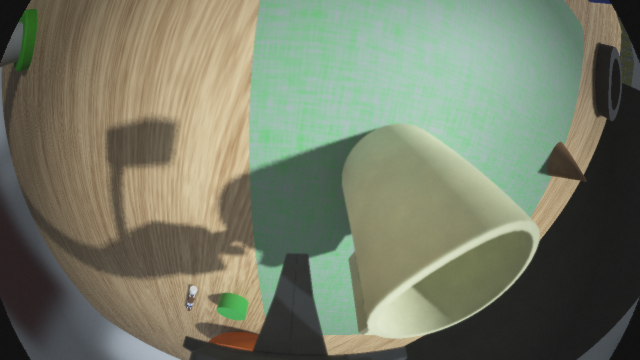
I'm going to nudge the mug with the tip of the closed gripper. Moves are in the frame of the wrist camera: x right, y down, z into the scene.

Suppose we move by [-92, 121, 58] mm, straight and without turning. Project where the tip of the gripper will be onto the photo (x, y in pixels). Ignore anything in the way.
[224, 330]

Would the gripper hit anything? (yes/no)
no
